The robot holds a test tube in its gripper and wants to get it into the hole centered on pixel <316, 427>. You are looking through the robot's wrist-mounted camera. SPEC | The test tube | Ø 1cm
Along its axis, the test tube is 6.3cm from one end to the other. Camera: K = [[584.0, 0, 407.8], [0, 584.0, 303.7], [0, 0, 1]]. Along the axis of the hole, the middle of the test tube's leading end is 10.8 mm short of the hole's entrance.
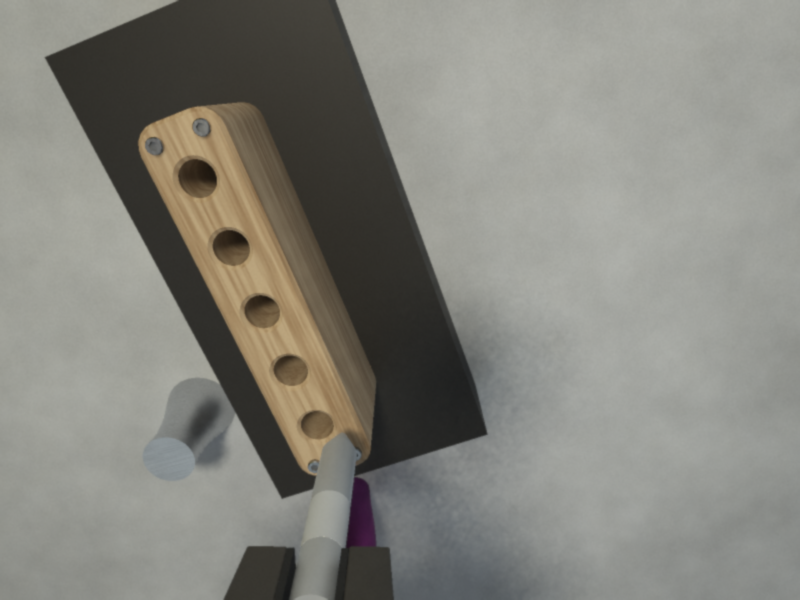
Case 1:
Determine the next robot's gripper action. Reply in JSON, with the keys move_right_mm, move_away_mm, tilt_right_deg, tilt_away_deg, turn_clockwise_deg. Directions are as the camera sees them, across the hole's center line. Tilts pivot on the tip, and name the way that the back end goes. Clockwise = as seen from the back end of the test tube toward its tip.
{"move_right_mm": -8.2, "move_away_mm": 5.6, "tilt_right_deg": 0, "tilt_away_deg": 0, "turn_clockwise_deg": 0}
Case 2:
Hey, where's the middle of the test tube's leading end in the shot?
(342, 436)
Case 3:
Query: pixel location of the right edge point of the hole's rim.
(333, 430)
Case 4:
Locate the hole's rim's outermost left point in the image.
(300, 424)
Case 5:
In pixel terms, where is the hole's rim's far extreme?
(314, 441)
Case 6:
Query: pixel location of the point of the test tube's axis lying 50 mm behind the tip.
(320, 564)
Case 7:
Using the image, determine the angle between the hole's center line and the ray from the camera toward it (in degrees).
33.2°
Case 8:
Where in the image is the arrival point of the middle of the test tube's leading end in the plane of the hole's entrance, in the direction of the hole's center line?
(345, 417)
